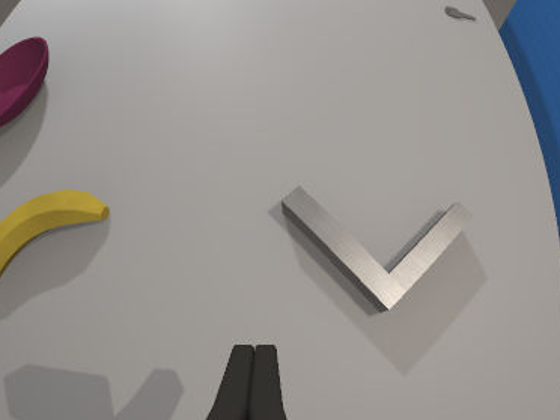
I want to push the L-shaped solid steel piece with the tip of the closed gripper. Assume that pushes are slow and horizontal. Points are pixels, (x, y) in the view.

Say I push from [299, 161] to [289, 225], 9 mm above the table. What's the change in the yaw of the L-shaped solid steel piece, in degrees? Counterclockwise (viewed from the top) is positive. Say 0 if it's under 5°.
25

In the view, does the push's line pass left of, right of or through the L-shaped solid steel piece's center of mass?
Left of it

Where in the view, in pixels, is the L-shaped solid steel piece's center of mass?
[381, 248]

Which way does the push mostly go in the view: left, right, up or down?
down
